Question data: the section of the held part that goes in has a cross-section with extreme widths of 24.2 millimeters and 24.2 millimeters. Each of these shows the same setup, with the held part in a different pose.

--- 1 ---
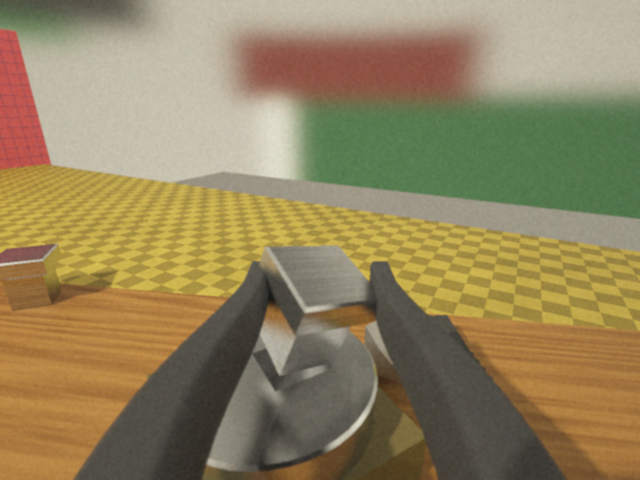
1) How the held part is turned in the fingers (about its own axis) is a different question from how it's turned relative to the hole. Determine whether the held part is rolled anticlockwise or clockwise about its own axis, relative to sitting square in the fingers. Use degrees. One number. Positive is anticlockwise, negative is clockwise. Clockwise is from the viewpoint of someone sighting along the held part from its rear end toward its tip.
+29
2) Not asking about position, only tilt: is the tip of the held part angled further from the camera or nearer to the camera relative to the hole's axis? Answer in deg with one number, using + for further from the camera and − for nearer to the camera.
+11
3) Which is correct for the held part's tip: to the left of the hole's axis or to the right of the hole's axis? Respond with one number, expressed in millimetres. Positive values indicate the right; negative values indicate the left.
+1.6
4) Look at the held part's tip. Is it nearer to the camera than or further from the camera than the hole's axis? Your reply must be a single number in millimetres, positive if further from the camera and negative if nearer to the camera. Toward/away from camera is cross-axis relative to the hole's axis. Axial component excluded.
+2.0
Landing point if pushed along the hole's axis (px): (294, 357)

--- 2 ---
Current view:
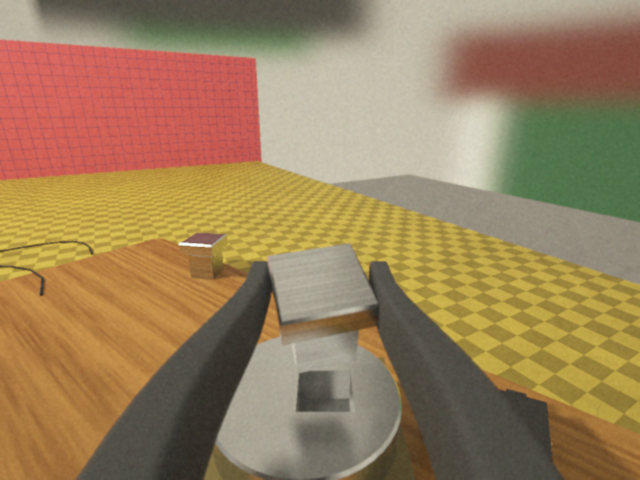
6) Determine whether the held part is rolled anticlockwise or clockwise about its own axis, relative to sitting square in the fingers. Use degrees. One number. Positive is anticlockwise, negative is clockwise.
+13
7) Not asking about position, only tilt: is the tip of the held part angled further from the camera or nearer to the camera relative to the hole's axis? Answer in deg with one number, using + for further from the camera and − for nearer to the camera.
+19
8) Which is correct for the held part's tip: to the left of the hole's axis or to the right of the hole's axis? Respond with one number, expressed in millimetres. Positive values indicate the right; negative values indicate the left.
-2.2
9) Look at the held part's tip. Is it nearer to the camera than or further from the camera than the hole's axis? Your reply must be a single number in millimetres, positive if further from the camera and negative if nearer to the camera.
+0.8
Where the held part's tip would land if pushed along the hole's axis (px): (319, 388)

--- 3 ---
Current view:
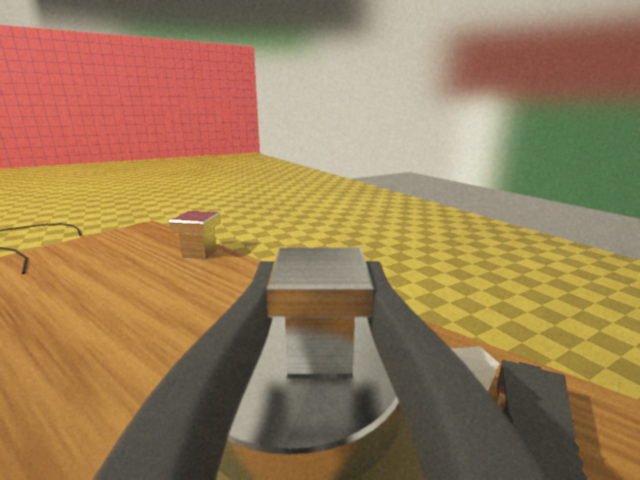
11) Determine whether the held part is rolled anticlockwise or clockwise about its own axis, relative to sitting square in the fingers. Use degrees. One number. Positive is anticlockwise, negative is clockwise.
0
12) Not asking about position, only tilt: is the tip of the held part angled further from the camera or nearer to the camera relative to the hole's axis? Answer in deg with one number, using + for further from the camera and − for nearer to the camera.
0
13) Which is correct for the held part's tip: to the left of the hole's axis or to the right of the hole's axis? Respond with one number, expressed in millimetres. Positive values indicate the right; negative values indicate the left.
0.0
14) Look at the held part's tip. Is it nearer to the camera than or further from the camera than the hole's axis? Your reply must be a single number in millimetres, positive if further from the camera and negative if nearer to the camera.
0.0
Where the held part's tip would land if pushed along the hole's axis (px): (319, 356)

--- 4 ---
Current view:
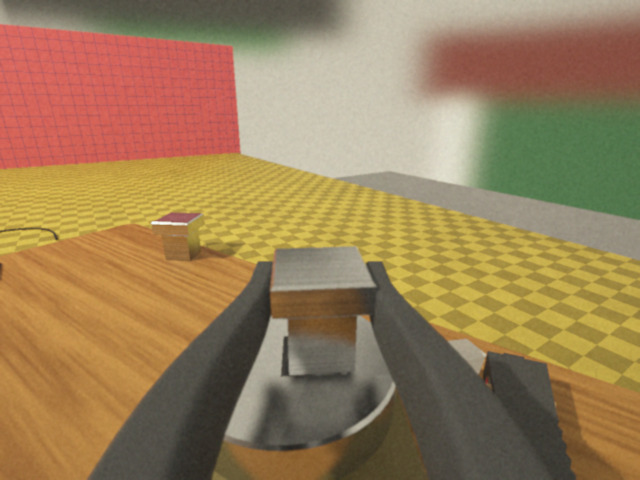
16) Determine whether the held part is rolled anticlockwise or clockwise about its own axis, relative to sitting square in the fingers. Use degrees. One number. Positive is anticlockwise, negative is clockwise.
+5
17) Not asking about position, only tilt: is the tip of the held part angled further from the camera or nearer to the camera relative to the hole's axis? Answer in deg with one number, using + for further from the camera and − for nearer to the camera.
0
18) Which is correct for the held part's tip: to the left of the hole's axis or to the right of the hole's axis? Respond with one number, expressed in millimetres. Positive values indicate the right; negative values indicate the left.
+2.8
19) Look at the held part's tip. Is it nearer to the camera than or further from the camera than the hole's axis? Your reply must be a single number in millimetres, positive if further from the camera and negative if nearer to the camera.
-1.4
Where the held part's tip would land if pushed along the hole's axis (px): (319, 356)

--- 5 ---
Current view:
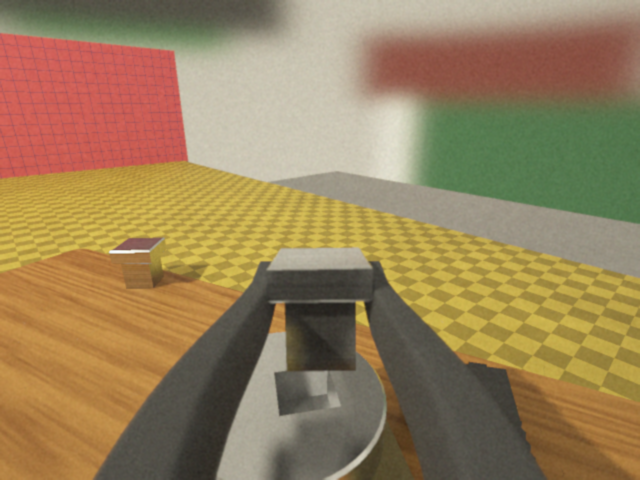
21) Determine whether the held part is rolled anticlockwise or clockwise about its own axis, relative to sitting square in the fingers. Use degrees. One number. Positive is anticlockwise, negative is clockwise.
0
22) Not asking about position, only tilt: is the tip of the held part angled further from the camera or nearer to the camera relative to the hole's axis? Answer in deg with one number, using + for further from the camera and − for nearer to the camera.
-12
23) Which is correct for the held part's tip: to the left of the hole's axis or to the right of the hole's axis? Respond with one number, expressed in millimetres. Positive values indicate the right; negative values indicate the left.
+6.4
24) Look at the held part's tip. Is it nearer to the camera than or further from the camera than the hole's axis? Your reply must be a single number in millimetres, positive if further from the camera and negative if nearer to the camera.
-7.7
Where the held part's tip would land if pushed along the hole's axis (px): (321, 402)

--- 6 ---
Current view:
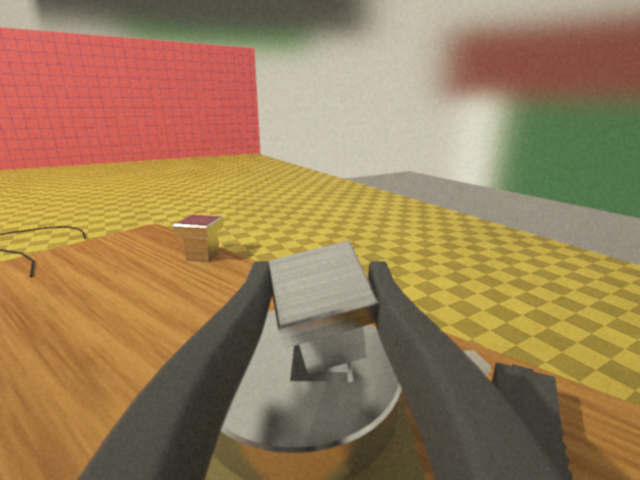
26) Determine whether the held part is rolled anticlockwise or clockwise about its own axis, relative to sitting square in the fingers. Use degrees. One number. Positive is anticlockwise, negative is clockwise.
+13
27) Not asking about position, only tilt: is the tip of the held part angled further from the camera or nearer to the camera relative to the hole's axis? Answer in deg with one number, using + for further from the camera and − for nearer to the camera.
+19
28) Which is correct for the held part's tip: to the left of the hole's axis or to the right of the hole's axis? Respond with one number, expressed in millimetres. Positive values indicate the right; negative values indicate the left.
+3.7
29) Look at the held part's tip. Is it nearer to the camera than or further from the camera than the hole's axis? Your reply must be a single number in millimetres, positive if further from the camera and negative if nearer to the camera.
+3.8
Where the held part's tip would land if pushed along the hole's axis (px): (330, 354)

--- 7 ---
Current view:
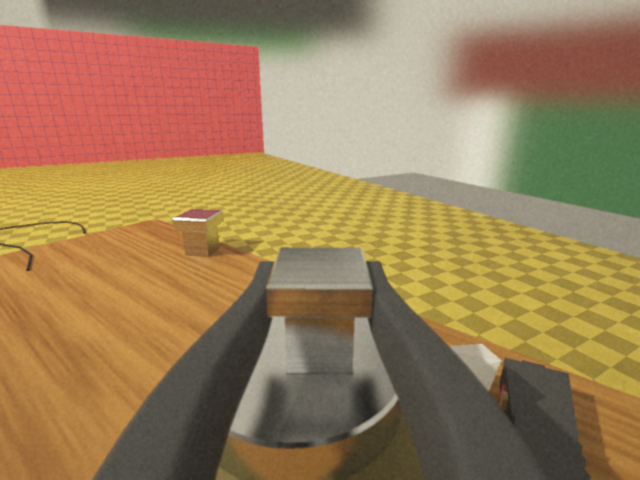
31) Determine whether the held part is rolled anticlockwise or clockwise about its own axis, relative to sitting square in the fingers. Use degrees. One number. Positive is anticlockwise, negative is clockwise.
-1
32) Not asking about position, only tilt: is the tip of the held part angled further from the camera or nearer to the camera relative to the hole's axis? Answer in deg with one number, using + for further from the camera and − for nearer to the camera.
0
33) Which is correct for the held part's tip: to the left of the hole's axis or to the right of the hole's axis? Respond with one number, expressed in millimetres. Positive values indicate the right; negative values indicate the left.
0.0
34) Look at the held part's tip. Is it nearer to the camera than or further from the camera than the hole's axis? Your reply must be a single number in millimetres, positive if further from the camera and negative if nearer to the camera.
-0.1
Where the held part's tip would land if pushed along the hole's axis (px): (320, 352)

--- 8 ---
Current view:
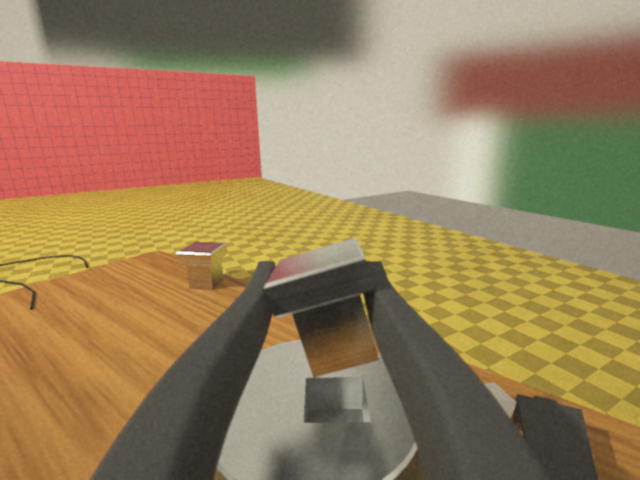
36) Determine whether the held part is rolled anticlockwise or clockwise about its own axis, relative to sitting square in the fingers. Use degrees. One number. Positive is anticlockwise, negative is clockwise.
-1
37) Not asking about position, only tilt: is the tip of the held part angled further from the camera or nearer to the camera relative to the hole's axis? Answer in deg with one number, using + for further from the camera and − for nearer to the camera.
-6
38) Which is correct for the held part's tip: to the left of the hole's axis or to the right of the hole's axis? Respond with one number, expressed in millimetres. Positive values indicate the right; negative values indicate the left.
+3.6
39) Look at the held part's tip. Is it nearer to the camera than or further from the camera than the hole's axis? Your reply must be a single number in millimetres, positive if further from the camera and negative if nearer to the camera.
+0.8
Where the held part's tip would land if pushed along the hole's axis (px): (344, 396)
